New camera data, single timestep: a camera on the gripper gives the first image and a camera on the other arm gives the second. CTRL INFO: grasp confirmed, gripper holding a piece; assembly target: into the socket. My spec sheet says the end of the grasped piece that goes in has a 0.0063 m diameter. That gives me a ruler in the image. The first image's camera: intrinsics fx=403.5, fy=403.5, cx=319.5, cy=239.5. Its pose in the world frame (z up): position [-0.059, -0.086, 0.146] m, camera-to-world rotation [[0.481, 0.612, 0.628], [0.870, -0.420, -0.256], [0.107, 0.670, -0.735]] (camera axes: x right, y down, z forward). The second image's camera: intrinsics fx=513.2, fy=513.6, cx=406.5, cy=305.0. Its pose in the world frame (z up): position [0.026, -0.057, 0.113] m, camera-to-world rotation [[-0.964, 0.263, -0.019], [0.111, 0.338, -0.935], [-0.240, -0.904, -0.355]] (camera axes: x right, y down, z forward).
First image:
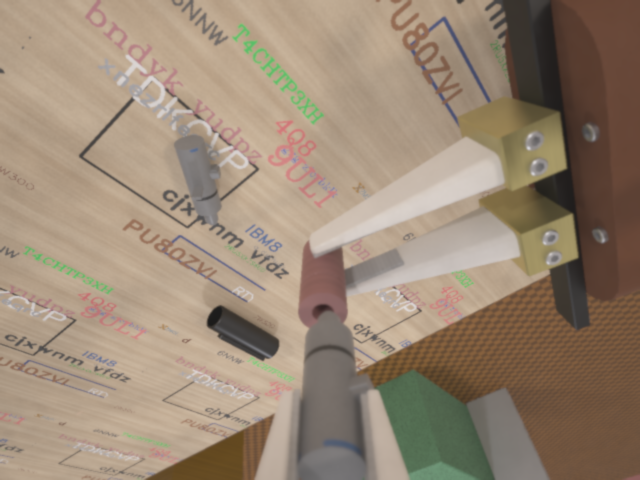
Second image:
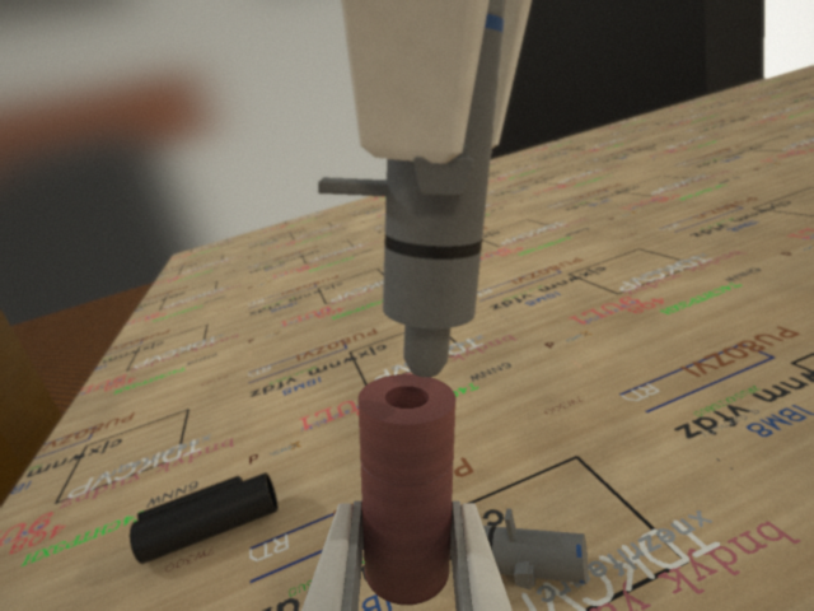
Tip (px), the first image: [328, 317]
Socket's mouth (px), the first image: [322, 312]
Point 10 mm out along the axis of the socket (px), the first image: [323, 336]
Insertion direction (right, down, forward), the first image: [0.01, -0.50, 0.87]
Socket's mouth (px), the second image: [407, 397]
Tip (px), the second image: [424, 369]
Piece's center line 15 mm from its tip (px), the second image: [431, 267]
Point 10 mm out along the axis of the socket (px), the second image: [407, 335]
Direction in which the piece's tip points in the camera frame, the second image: [-0.04, 0.93, 0.36]
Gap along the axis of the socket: 6.0 mm
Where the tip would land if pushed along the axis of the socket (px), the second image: [424, 407]
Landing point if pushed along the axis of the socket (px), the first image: [328, 303]
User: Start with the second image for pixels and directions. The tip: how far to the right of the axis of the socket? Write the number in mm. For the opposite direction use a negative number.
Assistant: 2.6
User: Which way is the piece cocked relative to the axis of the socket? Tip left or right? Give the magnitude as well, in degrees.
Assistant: 3° left
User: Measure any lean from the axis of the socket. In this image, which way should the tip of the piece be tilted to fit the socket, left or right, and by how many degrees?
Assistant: Right, 3 degrees
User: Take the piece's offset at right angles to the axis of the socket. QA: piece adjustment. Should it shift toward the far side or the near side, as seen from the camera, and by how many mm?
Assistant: Far side, 2.8 mm
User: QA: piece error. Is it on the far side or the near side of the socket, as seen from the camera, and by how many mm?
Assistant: Near side, 2.8 mm
